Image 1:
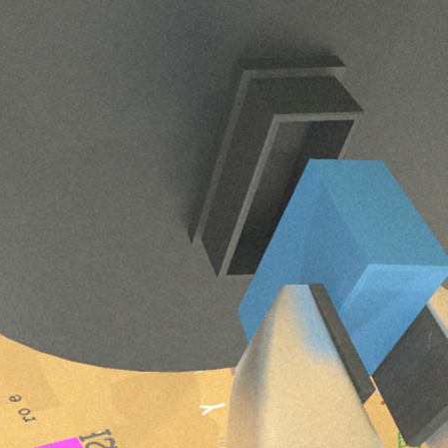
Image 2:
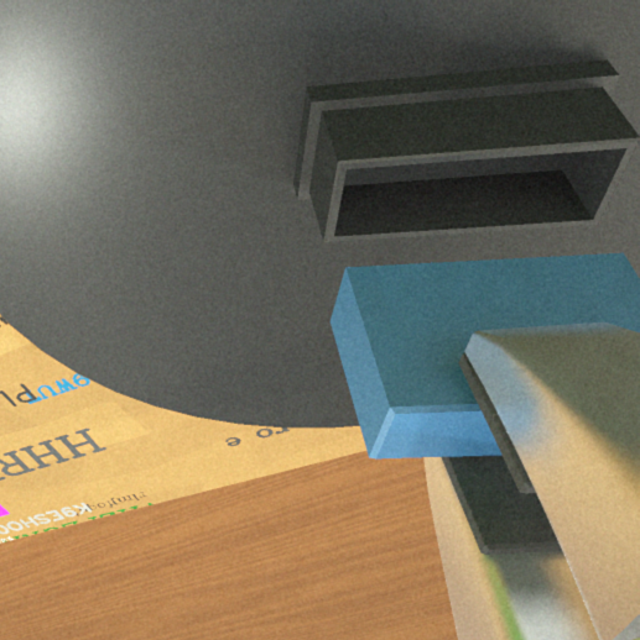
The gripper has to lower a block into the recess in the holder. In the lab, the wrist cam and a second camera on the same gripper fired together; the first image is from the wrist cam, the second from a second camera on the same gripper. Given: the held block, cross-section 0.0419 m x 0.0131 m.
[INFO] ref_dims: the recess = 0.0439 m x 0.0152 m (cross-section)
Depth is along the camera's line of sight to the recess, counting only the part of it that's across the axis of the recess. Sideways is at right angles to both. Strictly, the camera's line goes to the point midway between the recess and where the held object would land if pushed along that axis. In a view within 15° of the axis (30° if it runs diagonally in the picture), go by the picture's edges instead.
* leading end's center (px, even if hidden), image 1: (300, 241)
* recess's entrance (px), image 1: (283, 205)
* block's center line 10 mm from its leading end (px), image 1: (317, 275)
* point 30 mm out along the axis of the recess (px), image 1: (338, 298)
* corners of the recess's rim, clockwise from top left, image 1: (280, 121), (355, 119), (286, 273), (225, 275)
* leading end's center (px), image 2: (467, 285)
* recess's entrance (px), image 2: (471, 195)
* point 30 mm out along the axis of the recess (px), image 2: (531, 319)
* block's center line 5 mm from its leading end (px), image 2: (477, 308)
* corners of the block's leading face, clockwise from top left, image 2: (348, 267), (614, 253), (583, 303), (334, 315)
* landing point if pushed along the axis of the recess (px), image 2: (438, 216)
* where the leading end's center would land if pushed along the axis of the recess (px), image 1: (271, 189)
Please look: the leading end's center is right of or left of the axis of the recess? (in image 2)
left
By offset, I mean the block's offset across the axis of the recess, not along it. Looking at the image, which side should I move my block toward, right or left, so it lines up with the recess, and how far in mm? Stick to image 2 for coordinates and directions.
Right, 6.1 mm
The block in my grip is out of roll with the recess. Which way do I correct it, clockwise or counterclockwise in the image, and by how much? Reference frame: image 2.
Counterclockwise, by 2°.
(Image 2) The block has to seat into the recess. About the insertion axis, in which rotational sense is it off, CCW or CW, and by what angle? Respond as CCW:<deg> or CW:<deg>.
CW:2
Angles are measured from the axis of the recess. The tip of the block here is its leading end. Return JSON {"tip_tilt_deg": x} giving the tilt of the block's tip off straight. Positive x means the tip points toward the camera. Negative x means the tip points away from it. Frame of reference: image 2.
{"tip_tilt_deg": 3}
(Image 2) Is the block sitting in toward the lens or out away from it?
out
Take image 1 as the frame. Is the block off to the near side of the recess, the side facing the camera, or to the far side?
near
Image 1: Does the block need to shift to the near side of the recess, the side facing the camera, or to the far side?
far
